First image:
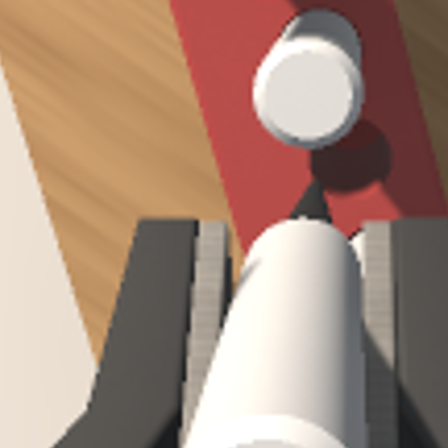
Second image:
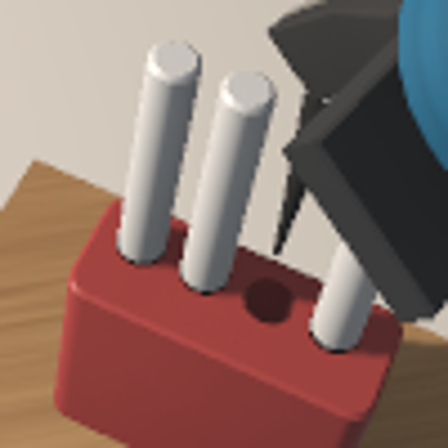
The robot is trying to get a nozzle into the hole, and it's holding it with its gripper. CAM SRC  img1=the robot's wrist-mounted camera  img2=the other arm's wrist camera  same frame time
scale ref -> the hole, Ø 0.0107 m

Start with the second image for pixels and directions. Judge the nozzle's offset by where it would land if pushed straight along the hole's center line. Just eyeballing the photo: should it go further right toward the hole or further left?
It should go further right.
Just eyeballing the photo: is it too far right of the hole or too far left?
It's too far left.
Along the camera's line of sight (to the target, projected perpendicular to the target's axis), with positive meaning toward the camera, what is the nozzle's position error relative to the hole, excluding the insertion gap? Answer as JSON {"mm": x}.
{"mm": 3.7}
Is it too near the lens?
Yes
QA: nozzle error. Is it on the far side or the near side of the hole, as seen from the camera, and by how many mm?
Near side, 3.7 mm
